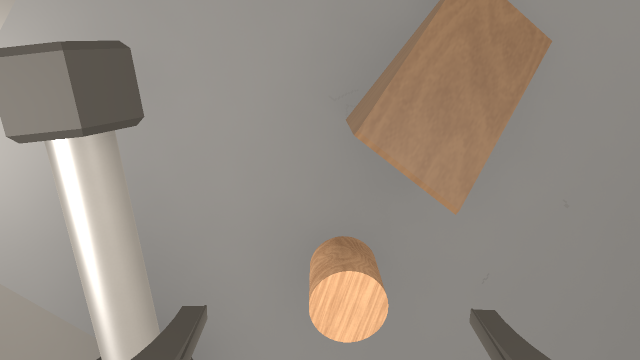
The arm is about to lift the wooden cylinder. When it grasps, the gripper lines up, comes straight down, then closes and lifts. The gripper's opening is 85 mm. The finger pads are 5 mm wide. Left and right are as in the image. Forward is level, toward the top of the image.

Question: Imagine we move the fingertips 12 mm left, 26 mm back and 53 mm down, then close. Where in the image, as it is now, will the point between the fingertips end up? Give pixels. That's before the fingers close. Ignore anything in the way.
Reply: [306, 301]

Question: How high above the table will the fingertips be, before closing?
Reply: 7 mm

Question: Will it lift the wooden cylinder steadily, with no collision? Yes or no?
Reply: No

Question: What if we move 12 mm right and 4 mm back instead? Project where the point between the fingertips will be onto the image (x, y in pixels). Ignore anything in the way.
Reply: [374, 324]

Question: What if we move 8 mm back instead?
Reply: [338, 336]

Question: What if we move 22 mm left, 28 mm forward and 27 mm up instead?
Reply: [255, 271]
